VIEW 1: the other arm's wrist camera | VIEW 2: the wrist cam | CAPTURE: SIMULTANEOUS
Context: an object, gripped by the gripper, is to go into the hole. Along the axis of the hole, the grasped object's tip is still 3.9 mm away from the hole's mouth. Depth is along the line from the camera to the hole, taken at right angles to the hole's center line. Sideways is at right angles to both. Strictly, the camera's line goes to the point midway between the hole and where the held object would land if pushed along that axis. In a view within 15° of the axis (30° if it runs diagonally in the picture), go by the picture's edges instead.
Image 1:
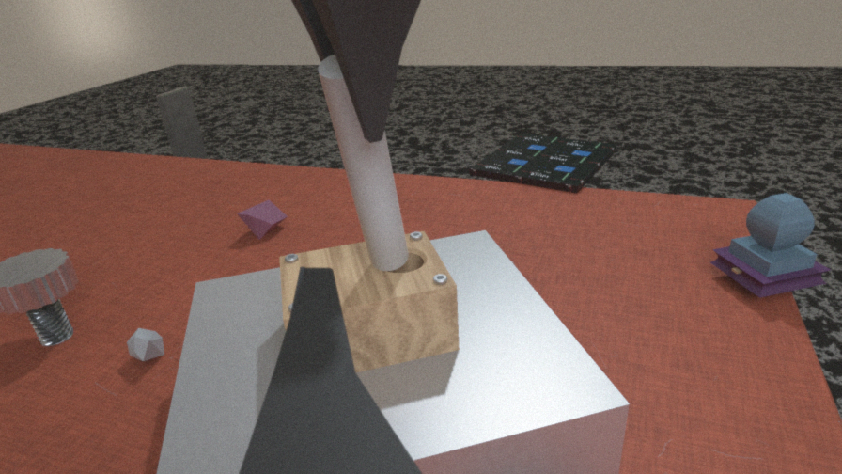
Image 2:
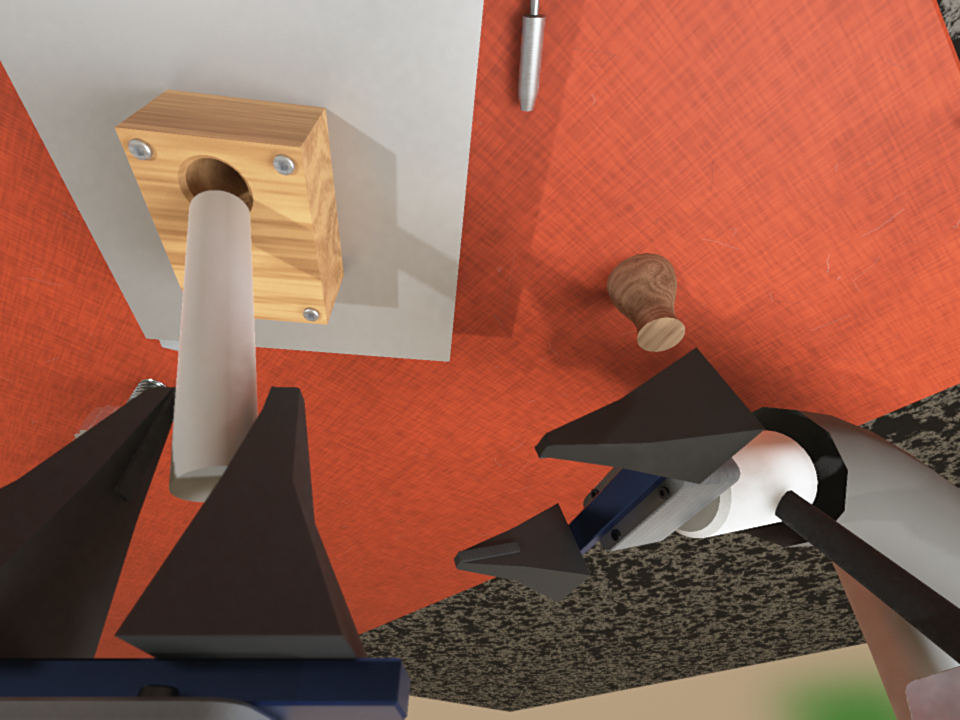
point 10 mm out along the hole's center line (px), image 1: (400, 240)
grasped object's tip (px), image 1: (389, 256)
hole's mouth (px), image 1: (402, 259)

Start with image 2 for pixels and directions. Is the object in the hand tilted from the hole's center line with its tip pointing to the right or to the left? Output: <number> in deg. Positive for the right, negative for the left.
-18
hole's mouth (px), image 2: (216, 190)
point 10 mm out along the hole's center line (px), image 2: (203, 205)
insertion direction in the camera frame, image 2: [0.00, -0.72, 0.70]
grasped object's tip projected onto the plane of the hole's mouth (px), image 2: (225, 207)
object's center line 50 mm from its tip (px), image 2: (218, 330)
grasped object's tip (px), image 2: (220, 213)

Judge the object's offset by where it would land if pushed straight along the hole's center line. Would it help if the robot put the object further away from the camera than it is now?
No

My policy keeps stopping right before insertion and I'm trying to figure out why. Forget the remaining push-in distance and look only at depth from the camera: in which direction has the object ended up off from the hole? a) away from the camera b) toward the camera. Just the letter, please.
a
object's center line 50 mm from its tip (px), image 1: (369, 169)
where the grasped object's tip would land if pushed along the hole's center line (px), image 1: (389, 263)
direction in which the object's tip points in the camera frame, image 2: [-0.28, -0.79, 0.54]
